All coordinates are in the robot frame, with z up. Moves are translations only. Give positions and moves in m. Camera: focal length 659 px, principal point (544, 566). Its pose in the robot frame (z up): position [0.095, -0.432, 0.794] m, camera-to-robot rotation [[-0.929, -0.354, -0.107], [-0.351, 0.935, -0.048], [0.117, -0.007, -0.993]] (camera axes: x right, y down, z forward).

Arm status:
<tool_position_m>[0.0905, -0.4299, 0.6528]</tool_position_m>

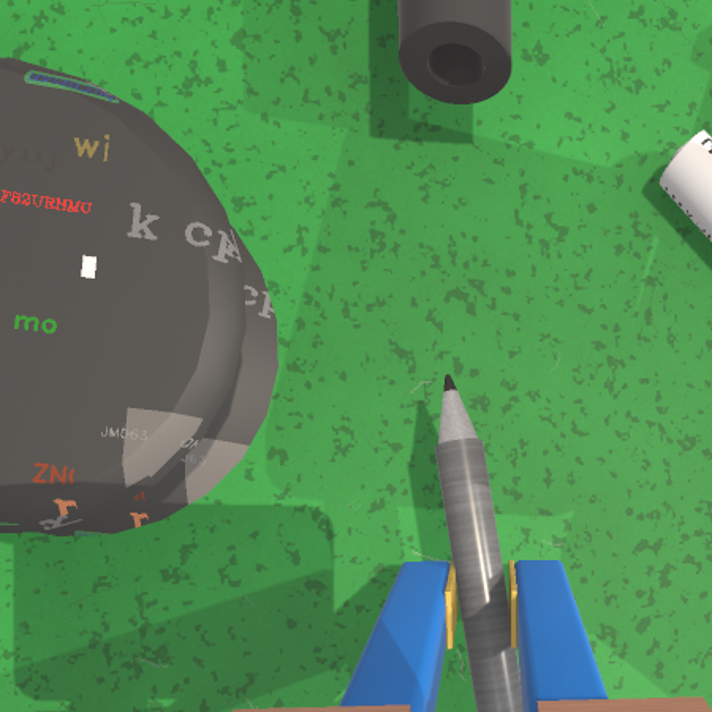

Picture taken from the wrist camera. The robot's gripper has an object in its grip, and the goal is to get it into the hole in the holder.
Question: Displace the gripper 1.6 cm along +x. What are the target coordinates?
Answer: [0.1065, -0.4299, 0.6528]
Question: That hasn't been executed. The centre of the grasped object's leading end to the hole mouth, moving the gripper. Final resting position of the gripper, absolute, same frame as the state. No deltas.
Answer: [0.1104, -0.4873, 0.6570]
